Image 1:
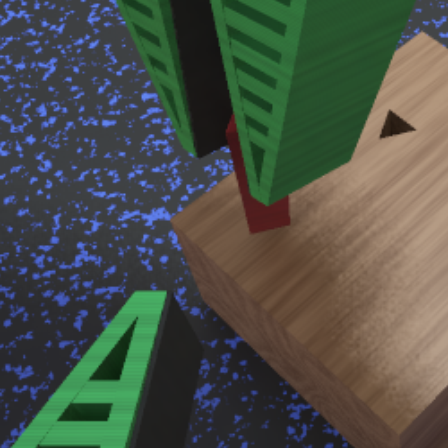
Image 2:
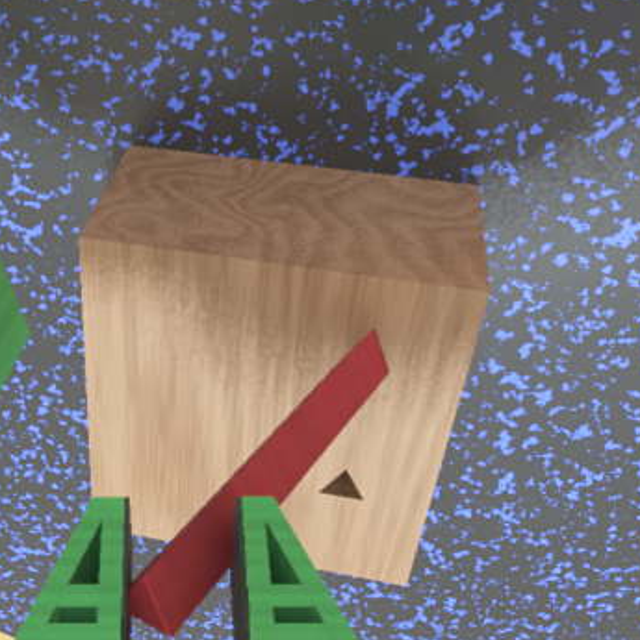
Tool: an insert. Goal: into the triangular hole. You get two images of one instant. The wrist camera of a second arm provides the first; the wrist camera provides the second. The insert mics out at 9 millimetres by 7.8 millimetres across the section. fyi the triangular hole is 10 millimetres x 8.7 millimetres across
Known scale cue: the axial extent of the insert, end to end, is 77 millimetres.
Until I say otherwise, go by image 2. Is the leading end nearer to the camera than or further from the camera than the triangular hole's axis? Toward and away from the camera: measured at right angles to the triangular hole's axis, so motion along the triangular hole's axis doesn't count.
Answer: nearer
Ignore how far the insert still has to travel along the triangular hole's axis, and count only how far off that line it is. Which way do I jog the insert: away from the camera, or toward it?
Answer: away
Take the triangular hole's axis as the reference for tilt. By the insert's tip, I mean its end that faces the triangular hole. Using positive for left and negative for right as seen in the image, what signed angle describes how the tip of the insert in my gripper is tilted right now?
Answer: -19°
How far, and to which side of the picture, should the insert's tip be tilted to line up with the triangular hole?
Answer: 19° to the left
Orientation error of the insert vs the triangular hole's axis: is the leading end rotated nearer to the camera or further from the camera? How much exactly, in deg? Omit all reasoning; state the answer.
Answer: further, 11°
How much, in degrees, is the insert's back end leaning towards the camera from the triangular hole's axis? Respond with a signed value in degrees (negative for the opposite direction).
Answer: 11
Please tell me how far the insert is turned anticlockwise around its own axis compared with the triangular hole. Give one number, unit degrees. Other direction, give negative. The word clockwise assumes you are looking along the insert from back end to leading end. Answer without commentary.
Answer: 0
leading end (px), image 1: x=268, y=219
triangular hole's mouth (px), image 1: x=395, y=125
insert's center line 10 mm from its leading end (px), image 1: x=266, y=209
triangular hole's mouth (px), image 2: x=342, y=487
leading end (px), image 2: x=370, y=351
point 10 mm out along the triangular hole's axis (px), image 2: x=339, y=523
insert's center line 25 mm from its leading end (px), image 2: x=314, y=412
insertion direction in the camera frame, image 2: [0.22, -0.59, 0.78]
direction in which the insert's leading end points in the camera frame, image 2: [0.54, -0.38, 0.75]
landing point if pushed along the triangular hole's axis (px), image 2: x=370, y=340
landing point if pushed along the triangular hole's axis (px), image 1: x=270, y=226
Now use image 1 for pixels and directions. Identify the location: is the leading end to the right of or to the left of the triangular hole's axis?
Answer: left
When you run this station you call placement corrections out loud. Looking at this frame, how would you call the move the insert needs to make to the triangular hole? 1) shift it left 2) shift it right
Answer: 2
